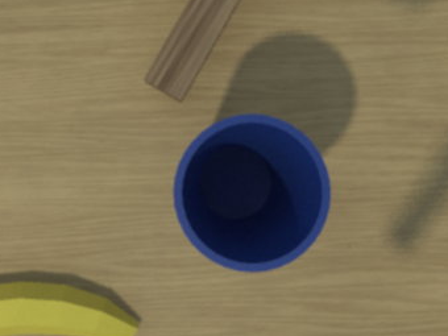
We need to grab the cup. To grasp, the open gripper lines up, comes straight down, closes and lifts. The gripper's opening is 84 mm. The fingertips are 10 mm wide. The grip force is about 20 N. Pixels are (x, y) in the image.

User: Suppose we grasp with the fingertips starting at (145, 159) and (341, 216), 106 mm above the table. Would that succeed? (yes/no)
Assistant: yes
